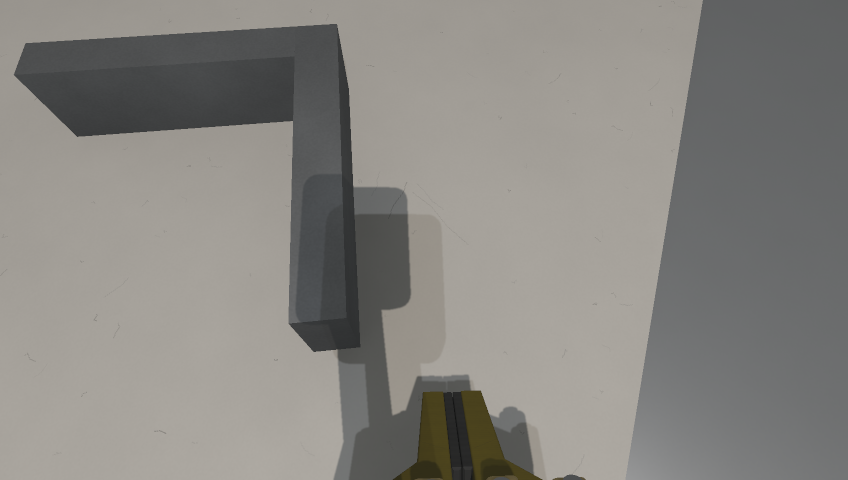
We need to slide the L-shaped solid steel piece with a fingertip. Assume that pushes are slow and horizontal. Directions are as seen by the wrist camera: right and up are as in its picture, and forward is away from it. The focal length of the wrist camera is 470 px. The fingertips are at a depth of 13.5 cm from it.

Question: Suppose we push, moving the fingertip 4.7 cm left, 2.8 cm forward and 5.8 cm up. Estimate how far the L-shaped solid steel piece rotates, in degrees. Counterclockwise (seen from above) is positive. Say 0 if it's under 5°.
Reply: -11
